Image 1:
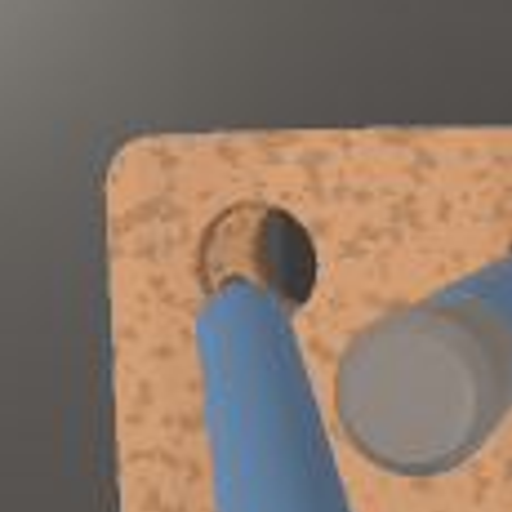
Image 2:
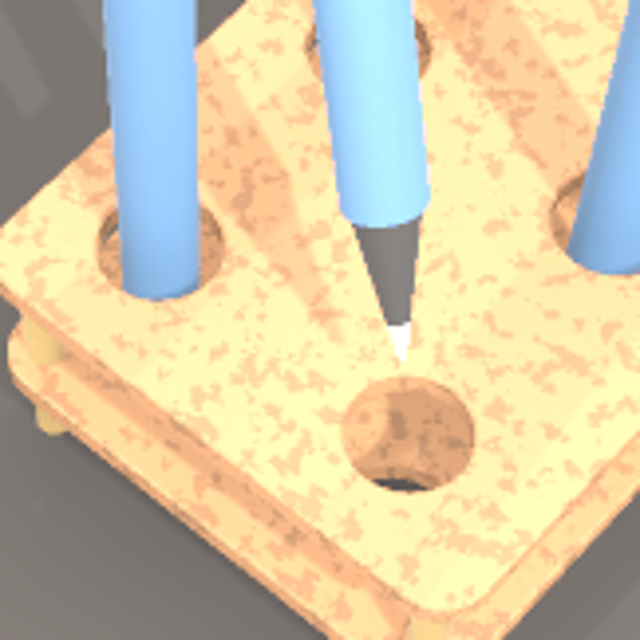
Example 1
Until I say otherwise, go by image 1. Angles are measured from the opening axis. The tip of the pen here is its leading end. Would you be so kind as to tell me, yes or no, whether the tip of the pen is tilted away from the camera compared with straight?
Yes
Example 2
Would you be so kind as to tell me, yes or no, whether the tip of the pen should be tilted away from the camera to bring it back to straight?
No
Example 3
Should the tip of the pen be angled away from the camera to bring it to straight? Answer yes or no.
no
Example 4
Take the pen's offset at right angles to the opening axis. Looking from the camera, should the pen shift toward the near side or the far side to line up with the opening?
Far side
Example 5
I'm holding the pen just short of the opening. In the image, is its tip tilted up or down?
Up
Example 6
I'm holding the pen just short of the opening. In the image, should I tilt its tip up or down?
Down
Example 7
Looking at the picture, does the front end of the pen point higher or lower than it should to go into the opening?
higher
